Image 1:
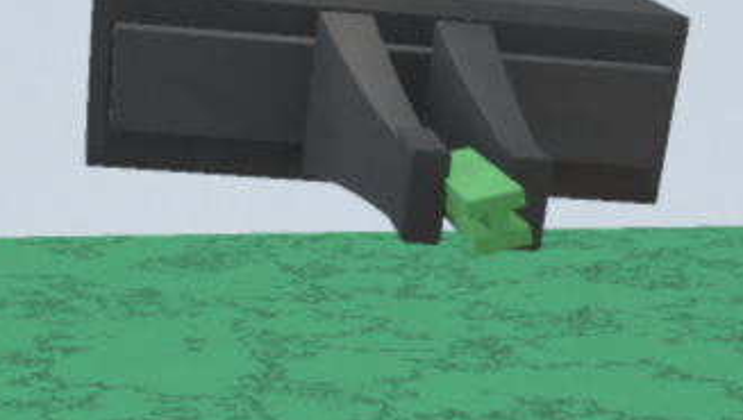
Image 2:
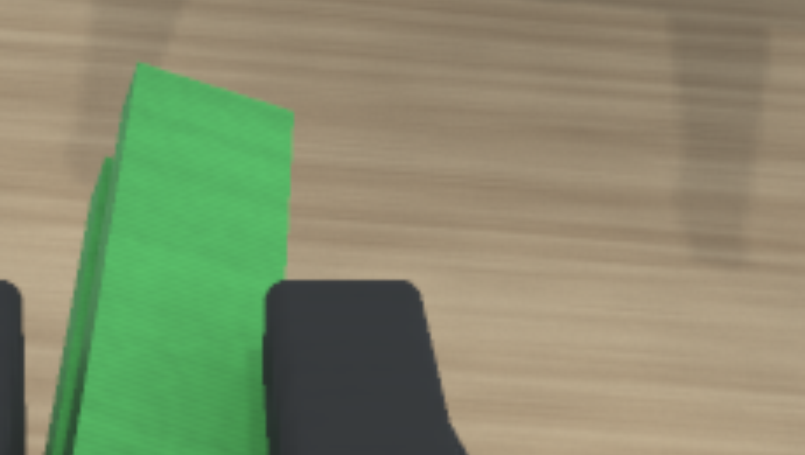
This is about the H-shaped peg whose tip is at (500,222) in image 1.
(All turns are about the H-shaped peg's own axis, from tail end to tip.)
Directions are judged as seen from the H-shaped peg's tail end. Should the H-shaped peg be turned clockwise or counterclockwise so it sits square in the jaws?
Counterclockwise

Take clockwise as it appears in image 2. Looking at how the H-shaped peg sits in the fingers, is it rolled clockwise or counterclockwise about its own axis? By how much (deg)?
Clockwise, 17 deg
